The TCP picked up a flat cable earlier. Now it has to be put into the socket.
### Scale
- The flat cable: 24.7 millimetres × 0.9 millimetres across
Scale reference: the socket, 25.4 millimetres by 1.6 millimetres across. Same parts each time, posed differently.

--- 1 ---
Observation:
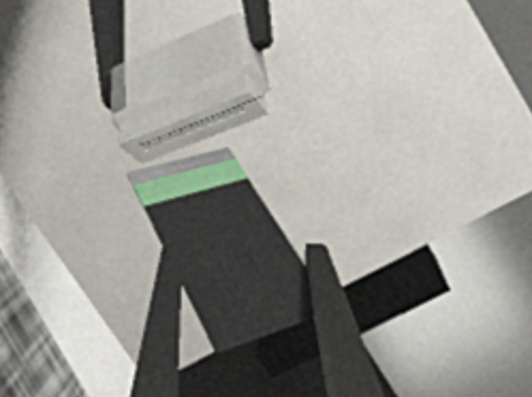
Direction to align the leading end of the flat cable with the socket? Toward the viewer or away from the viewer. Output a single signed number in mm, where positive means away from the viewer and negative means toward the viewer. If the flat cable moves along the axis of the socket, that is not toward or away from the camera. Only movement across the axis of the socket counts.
-1.7
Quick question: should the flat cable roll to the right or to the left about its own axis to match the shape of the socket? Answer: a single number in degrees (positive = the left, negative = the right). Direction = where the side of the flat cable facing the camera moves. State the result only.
39
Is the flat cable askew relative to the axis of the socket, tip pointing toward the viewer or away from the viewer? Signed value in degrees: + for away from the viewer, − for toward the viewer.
8
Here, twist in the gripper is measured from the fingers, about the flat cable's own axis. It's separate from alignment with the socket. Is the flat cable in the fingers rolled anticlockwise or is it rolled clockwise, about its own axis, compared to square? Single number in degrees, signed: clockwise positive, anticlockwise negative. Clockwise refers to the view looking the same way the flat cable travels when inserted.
7
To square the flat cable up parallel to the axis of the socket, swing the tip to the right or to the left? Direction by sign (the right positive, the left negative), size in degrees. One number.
19
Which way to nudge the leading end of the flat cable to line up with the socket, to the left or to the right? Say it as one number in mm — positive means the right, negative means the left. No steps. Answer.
3.7
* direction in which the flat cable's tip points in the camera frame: [-0.42, -0.61, 0.67]

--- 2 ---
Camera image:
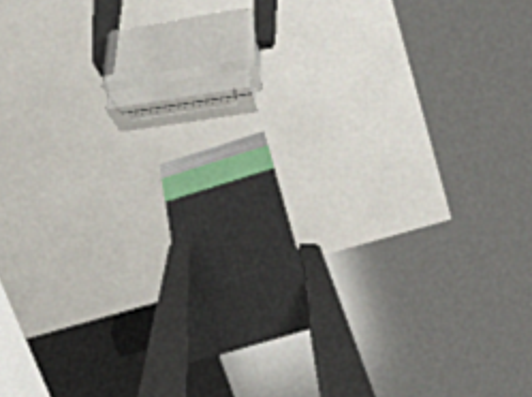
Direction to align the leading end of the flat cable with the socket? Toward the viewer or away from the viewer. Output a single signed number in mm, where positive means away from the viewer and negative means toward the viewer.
-0.5
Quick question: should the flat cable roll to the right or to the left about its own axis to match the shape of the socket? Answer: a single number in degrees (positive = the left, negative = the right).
-1
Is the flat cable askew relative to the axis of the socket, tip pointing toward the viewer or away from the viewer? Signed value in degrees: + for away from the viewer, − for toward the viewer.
6
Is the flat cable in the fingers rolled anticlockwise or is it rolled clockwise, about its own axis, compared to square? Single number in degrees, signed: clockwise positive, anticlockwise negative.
-17
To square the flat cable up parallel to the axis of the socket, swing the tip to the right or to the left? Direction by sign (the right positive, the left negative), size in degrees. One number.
9
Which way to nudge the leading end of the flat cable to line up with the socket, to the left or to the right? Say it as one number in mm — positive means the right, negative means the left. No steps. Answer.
-6.9
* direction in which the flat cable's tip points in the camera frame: [-0.16, -0.72, 0.67]

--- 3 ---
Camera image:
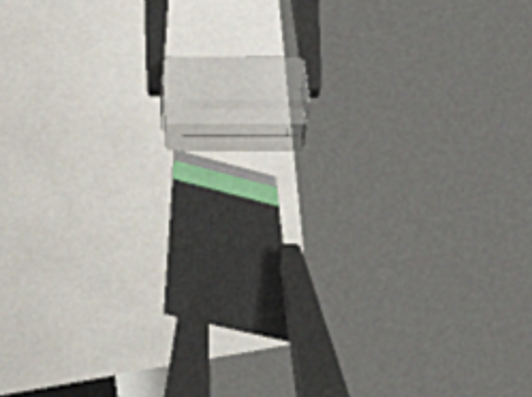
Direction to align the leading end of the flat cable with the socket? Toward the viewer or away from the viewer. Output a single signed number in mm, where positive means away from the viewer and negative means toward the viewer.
3.7
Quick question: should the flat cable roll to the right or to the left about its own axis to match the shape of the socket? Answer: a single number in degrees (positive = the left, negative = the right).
19
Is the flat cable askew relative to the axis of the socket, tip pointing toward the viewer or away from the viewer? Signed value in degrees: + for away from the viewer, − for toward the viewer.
11
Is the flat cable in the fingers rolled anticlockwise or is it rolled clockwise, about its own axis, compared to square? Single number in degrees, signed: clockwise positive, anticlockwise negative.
19
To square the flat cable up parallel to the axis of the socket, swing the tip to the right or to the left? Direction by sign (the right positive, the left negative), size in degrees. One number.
0
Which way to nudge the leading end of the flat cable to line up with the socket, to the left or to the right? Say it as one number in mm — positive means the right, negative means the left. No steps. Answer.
2.5
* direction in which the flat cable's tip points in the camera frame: [0.00, -0.54, 0.84]

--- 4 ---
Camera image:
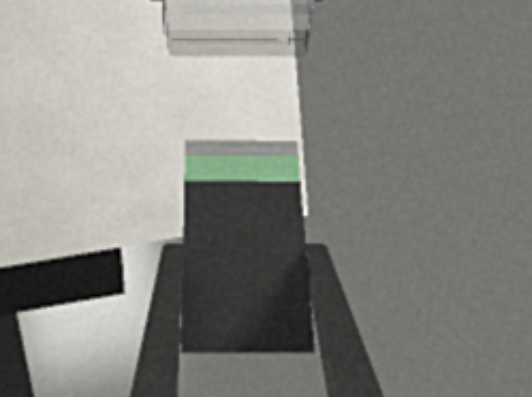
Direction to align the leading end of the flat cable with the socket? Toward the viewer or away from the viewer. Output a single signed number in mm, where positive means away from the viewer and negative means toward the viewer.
0.0
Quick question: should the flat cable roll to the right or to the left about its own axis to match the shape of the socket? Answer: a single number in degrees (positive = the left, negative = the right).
0
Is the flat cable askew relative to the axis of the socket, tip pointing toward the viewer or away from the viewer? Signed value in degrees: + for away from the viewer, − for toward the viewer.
0
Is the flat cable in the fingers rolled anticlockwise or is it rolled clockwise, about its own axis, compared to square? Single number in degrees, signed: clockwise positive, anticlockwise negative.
0
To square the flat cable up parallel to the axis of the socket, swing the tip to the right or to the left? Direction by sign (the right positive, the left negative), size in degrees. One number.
0
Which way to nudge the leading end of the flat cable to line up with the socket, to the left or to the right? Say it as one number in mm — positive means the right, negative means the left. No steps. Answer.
0.0
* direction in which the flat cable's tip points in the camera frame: [0.00, -0.81, 0.59]

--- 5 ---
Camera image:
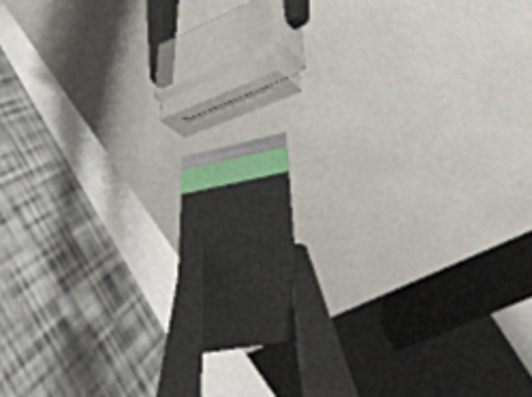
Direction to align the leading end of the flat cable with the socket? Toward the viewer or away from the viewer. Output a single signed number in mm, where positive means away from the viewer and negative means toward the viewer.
1.9
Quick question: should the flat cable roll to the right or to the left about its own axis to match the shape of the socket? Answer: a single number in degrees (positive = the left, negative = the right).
14
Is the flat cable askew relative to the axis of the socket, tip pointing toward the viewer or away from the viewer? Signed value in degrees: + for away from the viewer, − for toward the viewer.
4
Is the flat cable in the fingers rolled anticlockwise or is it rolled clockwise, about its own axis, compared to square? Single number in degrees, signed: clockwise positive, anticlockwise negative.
-23
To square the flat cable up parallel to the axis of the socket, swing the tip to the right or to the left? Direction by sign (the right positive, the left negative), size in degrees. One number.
0
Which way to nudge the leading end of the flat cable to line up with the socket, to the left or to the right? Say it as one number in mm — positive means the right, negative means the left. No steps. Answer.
-1.0
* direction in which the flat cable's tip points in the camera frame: [0.01, -0.76, 0.65]

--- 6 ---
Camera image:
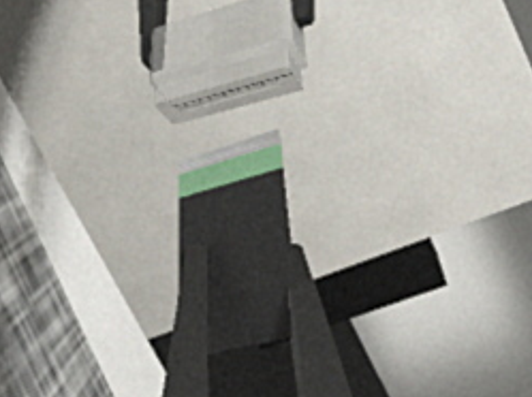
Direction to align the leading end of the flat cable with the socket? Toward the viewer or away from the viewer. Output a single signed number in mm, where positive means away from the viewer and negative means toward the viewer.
-0.1
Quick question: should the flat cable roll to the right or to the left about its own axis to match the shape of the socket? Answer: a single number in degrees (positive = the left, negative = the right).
-1
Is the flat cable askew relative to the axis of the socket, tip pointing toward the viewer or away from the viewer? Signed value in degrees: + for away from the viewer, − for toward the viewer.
5
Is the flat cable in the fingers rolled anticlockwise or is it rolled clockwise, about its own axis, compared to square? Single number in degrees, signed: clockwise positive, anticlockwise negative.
-27
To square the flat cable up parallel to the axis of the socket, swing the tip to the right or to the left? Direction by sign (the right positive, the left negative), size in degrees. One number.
1
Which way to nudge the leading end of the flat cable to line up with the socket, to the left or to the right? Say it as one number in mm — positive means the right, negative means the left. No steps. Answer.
0.2
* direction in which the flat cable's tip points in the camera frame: [-0.02, -0.75, 0.66]

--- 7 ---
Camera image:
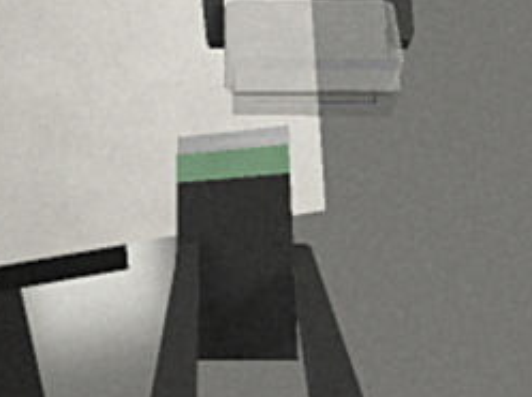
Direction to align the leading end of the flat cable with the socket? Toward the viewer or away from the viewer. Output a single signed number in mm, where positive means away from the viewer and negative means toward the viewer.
-4.1
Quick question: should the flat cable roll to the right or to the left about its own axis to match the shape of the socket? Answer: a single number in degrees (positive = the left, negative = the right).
-21
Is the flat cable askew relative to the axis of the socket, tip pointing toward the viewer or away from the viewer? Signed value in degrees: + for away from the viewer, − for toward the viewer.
-13
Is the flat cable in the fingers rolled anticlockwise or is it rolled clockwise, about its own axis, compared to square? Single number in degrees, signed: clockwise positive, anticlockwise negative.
-21
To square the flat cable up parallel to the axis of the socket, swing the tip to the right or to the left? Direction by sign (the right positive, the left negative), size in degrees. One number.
-1
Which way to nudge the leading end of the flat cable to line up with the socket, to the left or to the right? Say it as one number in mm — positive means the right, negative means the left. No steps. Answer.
17.7
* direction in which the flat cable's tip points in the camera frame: [0.00, -0.93, 0.36]

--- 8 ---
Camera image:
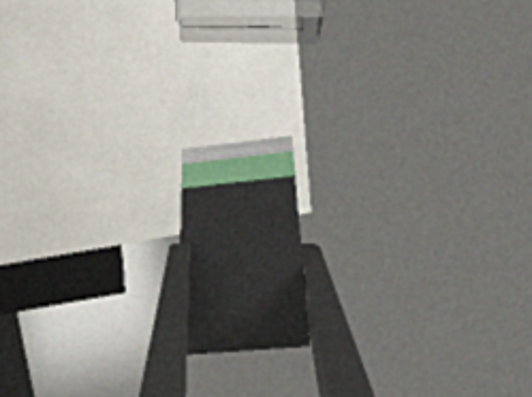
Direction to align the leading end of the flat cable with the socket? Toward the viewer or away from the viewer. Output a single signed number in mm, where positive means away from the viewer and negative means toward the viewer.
-2.9
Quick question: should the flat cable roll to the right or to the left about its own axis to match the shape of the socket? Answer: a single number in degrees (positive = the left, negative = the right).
-13
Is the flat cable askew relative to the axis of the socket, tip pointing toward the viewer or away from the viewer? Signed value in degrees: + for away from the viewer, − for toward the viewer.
2
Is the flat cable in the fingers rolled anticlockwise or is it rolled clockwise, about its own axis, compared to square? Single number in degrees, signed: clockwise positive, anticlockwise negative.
-13
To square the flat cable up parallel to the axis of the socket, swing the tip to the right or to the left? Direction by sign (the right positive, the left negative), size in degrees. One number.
0
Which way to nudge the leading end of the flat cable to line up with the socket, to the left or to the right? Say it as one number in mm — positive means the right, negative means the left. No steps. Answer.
4.2
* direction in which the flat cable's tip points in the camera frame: [0.00, -0.78, 0.62]
